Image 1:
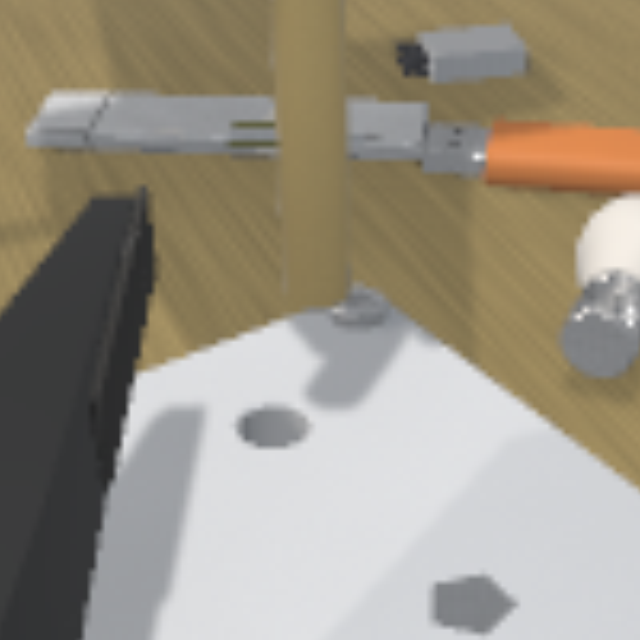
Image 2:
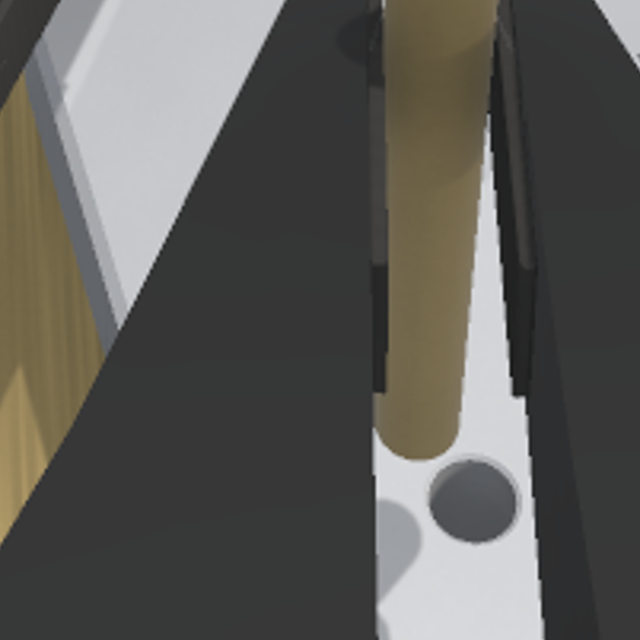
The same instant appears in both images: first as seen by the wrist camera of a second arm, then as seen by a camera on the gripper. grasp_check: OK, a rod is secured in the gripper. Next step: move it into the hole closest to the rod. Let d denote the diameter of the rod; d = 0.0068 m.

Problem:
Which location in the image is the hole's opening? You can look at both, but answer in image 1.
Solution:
(274, 424)

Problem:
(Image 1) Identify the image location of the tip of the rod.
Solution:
(317, 293)

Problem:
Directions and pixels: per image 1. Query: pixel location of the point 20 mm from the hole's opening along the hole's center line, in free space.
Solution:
(266, 262)

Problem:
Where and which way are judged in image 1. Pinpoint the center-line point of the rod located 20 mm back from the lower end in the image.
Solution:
(311, 115)

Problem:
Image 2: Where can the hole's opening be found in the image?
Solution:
(472, 498)

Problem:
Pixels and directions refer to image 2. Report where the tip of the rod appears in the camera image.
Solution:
(416, 423)

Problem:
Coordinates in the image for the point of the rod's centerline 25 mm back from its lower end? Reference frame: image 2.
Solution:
(425, 273)

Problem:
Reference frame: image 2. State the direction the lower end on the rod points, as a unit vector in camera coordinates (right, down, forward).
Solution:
[0.10, 0.63, 0.77]

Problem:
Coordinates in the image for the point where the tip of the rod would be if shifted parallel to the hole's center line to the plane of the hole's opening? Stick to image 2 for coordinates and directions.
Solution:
(412, 500)

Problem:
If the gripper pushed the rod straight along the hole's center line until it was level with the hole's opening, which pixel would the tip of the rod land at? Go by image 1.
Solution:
(320, 413)

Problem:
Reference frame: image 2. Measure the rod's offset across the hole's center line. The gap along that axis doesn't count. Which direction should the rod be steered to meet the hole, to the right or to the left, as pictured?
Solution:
It should be steered to the right.

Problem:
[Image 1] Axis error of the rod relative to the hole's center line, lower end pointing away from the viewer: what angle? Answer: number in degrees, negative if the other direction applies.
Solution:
0

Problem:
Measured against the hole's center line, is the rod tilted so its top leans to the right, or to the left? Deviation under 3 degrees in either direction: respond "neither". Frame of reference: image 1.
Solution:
neither
